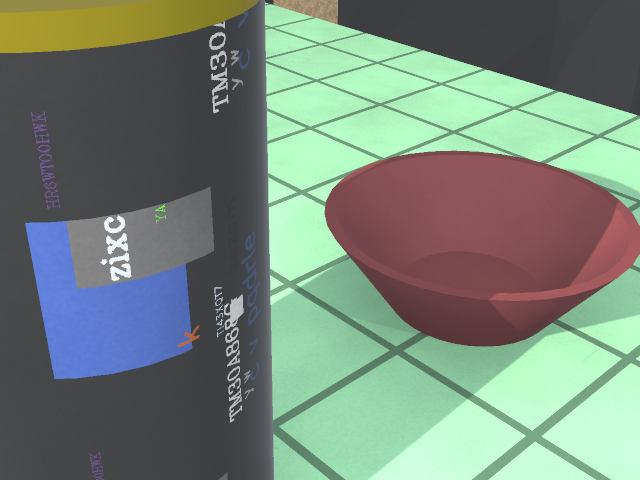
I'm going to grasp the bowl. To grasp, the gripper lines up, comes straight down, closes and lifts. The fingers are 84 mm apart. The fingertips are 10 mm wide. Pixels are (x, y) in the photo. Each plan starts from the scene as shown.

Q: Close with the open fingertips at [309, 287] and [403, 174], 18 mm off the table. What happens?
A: It slips out as the fingers close.

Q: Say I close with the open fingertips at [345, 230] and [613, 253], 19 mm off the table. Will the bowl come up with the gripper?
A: No.
